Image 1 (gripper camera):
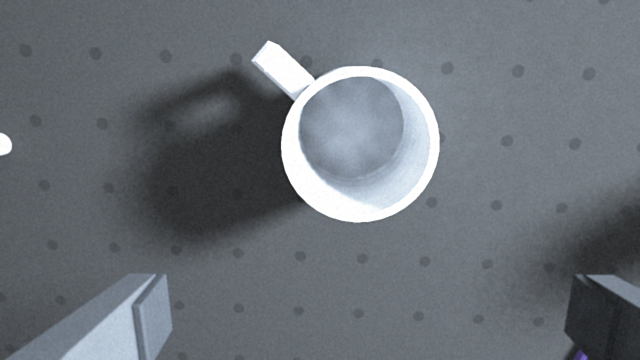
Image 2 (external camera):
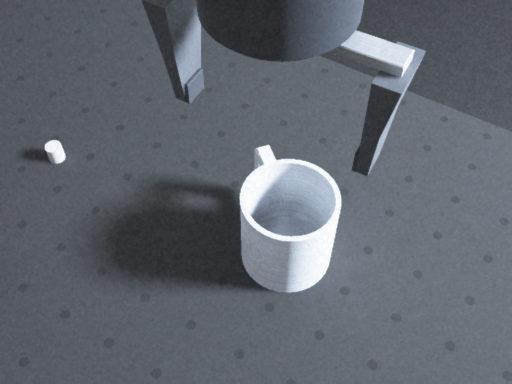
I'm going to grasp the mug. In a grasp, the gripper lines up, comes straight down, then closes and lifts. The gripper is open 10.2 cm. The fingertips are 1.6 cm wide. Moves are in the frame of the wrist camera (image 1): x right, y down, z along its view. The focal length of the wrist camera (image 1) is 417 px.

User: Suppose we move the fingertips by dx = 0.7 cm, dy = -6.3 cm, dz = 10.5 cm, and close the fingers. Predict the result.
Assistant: It's held firmly, and lifts cleanly.
